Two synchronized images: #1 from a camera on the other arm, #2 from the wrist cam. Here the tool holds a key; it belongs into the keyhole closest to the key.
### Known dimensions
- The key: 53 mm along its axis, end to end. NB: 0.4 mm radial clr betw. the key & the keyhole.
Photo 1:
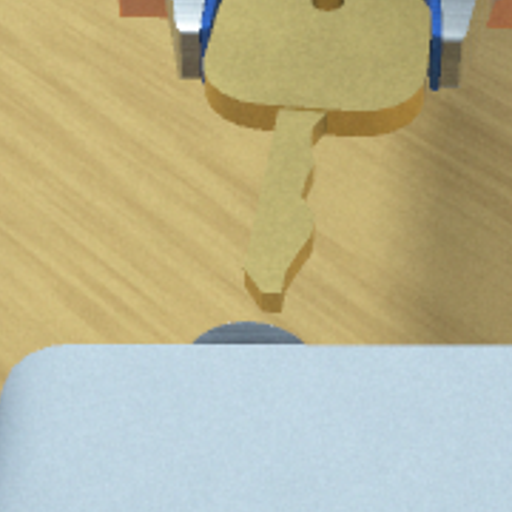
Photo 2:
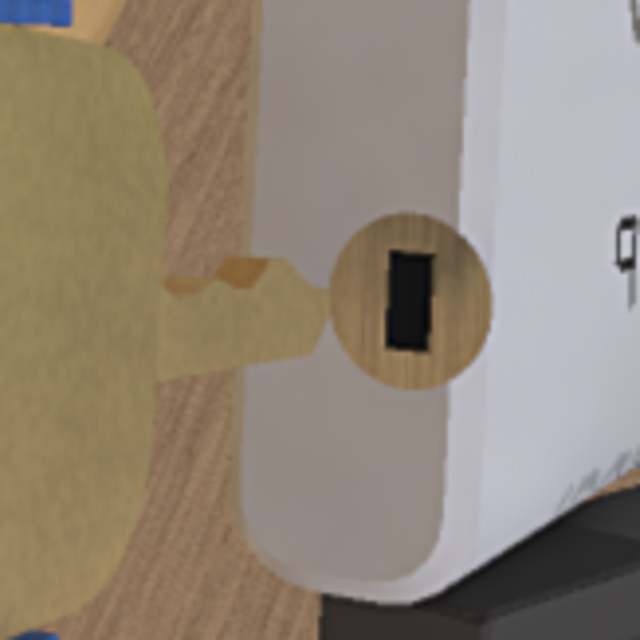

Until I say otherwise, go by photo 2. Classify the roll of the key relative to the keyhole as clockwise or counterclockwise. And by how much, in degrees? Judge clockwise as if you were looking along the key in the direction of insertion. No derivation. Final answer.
counterclockwise, 2°
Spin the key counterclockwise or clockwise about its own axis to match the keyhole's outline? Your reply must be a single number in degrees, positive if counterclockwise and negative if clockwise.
-2
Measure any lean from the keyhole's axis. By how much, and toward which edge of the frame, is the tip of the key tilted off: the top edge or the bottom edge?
3° toward the bottom edge
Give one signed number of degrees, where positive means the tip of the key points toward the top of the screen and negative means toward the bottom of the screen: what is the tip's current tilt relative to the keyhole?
-3
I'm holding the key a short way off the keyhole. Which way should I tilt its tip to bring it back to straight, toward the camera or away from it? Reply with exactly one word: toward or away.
toward
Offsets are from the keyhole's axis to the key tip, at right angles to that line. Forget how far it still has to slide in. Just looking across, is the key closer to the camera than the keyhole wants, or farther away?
farther away
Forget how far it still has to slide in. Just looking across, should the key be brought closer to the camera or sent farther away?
closer
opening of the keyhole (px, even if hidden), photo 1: (250, 374)
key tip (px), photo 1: (271, 302)
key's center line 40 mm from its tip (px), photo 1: (320, 52)
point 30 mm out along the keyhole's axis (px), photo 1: (271, 178)
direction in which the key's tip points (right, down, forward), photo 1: [-0.10, 0.66, -0.75]
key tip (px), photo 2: (309, 301)
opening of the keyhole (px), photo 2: (409, 301)
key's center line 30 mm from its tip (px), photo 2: (102, 320)
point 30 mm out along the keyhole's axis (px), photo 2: (188, 358)
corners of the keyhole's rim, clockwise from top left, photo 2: (388, 249), (435, 253), (430, 354), (383, 348)
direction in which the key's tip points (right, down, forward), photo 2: [0.28, 0.06, 0.96]
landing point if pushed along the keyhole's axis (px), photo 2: (386, 284)
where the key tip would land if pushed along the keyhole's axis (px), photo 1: (262, 389)
